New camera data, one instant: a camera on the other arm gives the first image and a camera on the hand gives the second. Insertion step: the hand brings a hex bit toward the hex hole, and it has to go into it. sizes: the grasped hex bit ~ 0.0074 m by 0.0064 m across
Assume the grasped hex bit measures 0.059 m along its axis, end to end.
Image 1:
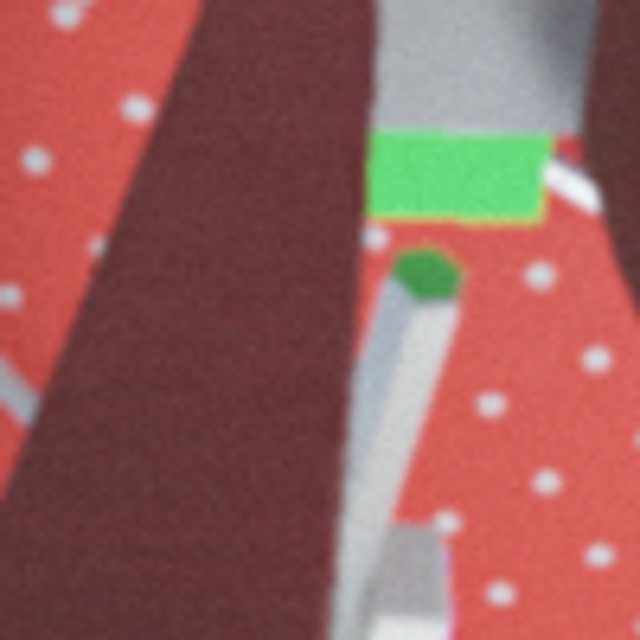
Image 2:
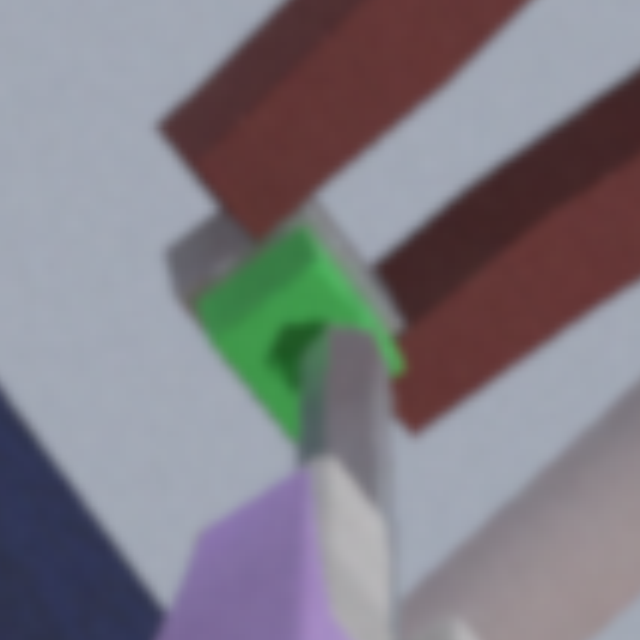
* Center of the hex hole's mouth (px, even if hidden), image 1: (447, 170)
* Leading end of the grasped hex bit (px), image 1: (427, 274)
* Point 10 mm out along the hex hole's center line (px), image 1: (437, 261)
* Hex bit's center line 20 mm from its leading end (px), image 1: (384, 415)
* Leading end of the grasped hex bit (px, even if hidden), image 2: (346, 359)
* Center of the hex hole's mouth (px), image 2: (306, 356)
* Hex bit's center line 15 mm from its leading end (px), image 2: (345, 432)
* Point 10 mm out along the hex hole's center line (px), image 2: (323, 402)
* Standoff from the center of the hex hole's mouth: 8 mm
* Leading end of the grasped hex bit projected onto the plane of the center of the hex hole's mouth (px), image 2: (331, 323)
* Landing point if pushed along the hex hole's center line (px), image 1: (435, 199)

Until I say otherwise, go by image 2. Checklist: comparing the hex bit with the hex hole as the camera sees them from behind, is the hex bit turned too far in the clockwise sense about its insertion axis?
Yes

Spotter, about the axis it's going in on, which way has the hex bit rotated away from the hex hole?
Clockwise

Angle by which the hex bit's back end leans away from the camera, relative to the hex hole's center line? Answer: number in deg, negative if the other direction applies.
-4.2

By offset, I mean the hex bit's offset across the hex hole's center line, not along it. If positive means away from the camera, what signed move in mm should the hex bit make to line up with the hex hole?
+2 mm

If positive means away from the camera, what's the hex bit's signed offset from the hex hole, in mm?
-2 mm

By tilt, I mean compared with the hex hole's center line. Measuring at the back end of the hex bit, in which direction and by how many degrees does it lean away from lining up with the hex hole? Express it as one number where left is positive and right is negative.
+8.6°

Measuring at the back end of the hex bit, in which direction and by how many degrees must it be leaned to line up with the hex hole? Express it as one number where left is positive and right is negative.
-8.6°

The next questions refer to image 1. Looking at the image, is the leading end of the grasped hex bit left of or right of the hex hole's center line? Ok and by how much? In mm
1 mm left
